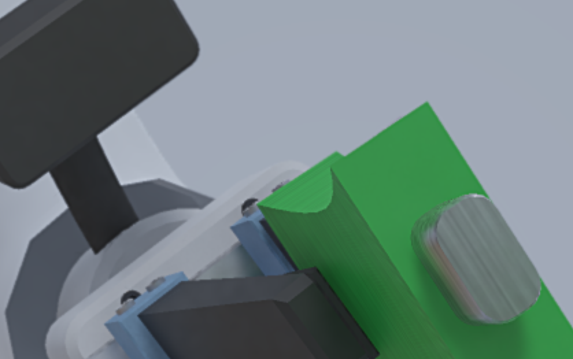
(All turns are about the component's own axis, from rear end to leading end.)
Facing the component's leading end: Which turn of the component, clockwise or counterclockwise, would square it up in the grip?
Counterclockwise
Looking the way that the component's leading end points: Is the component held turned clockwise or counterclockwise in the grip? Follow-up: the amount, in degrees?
4 degrees counterclockwise
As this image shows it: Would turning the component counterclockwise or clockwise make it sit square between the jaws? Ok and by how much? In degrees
4 degrees counterclockwise
